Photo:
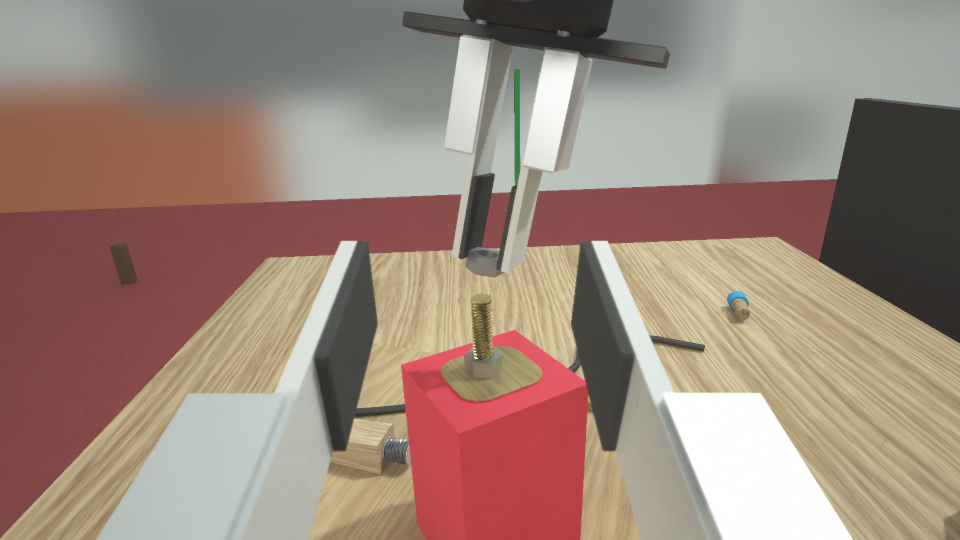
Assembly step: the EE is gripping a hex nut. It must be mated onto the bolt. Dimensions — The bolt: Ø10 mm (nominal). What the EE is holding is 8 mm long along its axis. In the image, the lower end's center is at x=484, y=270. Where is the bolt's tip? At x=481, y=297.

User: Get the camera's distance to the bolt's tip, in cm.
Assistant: 25.2 cm

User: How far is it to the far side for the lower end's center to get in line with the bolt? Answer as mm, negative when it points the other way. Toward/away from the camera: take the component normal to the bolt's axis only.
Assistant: -6.9

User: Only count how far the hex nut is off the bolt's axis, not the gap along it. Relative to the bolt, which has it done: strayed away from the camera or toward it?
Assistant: away

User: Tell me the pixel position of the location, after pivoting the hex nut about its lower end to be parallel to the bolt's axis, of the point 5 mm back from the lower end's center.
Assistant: x=484, y=260

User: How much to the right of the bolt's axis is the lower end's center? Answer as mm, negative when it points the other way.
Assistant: +2.1

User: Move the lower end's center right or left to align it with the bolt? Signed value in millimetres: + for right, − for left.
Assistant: -2.1

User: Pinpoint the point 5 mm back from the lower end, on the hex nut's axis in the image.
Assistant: x=486, y=260

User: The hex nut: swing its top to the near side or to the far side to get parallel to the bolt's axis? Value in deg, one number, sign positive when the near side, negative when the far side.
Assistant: +3

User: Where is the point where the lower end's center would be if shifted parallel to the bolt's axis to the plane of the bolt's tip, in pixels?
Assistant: x=485, y=291

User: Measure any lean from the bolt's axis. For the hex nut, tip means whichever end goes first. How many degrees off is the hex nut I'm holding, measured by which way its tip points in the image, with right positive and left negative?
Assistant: -12°

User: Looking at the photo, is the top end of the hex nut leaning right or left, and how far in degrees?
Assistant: Right, 12°

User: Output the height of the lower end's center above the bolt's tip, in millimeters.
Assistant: 10.8 mm

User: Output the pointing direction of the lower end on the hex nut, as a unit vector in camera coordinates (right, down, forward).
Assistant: [-0.17, 0.93, 0.34]

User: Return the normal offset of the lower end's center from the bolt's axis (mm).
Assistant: 7.2 mm
